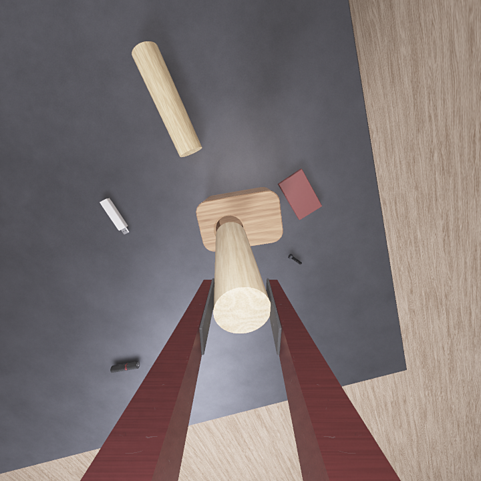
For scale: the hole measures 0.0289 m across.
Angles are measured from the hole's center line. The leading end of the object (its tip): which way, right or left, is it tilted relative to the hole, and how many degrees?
Left, 6.3°
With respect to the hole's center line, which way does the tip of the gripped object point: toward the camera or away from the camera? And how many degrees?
3.0 degrees toward
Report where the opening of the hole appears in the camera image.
(229, 229)
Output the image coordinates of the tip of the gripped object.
(230, 236)
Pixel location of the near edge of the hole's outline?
(231, 216)
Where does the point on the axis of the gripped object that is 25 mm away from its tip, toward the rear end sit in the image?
(232, 247)
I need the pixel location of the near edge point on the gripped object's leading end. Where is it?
(233, 222)
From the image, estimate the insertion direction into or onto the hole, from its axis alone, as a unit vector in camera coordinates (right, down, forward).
[0.00, -0.32, 0.95]
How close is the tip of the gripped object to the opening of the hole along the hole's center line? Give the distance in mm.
Hard to tell from this far: roughly 14 to 37 mm. A closer look would help.
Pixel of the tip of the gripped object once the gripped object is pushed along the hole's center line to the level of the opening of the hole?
(231, 229)
